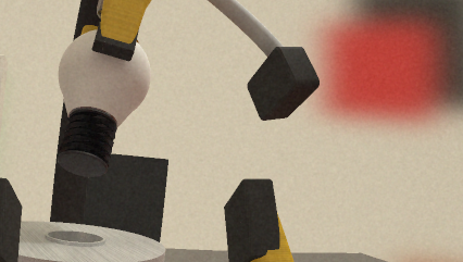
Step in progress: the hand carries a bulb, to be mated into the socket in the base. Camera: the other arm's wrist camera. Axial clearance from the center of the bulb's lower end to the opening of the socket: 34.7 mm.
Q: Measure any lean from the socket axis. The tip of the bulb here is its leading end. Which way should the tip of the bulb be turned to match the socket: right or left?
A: Right

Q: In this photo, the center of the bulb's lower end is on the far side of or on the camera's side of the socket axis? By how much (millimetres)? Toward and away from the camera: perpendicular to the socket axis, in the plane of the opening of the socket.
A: Unclear from this view: somewhere between 9.0 mm to the camera's side and 3.0 mm to the far side. A closer look or another angle would help.

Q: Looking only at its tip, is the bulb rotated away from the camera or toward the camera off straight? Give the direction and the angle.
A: Toward the camera, 27°

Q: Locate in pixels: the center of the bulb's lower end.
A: (81, 165)

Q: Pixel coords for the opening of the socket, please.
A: (75, 236)

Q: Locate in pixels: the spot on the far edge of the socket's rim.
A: (75, 231)

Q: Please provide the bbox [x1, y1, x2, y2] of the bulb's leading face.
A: [58, 153, 105, 177]

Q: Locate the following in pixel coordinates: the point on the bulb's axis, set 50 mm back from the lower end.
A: (102, 84)

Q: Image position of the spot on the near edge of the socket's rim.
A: (74, 241)

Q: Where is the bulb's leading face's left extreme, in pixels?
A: (58, 160)

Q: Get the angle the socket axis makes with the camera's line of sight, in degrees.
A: 79°

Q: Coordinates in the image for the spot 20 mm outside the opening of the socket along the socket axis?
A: (79, 196)

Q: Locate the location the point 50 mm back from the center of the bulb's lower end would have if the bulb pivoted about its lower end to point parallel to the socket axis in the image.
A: (91, 64)

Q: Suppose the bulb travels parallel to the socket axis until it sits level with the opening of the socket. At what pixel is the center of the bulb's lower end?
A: (75, 236)

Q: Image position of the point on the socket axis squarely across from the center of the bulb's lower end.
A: (81, 165)

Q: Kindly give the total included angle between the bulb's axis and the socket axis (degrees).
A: 28°
